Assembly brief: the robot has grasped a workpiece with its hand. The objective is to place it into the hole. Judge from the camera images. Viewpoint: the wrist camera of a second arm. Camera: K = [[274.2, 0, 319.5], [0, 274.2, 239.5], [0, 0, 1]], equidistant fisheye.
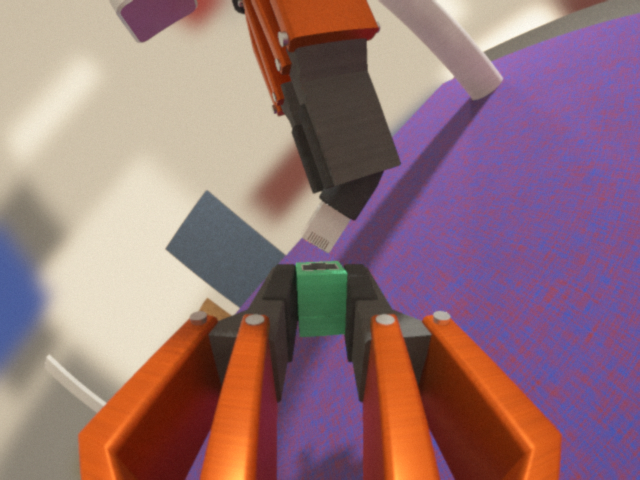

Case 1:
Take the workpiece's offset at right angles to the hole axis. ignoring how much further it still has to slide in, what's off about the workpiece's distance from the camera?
it's too far

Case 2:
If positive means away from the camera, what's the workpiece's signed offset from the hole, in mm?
+3 mm

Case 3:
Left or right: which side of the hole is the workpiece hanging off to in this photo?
left

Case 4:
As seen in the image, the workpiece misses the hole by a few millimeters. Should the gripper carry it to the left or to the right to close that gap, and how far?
To the right, 2 mm

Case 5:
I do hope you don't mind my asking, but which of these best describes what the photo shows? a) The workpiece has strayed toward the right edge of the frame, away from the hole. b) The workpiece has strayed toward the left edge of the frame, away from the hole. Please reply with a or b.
b

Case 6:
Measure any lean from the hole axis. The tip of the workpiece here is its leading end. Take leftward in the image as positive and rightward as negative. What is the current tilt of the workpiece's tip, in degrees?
33°

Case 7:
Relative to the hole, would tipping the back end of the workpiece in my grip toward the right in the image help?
No
